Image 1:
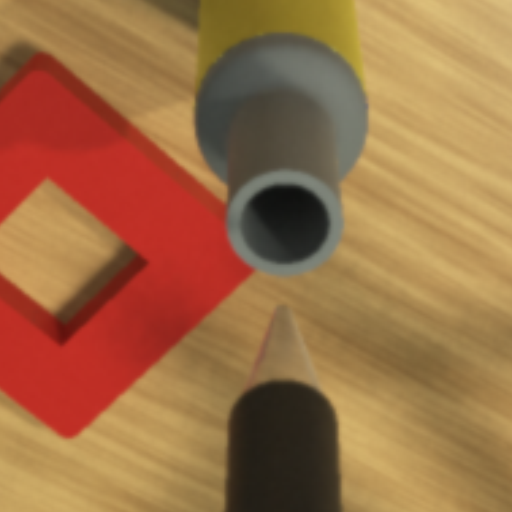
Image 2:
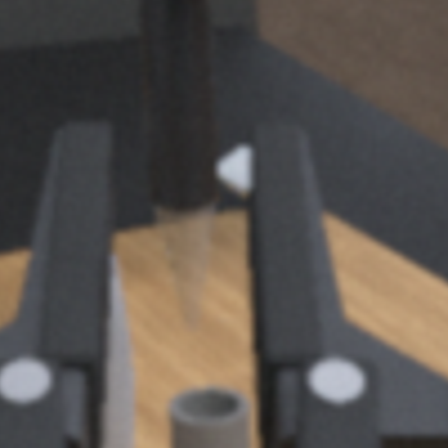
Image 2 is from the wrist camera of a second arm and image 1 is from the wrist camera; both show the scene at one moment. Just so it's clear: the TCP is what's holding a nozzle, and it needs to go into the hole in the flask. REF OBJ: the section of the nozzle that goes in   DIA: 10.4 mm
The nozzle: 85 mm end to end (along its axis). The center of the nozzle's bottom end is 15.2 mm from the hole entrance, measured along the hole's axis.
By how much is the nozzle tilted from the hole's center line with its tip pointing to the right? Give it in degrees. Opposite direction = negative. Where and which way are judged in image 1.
+0.9
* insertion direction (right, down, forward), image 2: [0.03, 0.98, 0.17]
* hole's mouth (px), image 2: (209, 404)
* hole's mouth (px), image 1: (285, 224)
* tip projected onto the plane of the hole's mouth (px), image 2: (195, 412)
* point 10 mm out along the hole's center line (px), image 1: (286, 263)
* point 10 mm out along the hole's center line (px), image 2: (207, 350)
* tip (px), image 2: (192, 329)
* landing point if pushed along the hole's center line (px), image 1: (281, 251)
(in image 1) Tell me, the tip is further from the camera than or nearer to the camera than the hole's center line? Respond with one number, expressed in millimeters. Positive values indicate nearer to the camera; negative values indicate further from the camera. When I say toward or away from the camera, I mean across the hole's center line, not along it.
-3.7
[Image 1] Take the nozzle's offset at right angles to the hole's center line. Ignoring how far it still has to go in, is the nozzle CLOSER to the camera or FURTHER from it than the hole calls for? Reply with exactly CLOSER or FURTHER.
FURTHER
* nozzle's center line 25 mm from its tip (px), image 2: (184, 189)
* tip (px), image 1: (282, 312)
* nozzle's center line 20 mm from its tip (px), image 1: (283, 406)
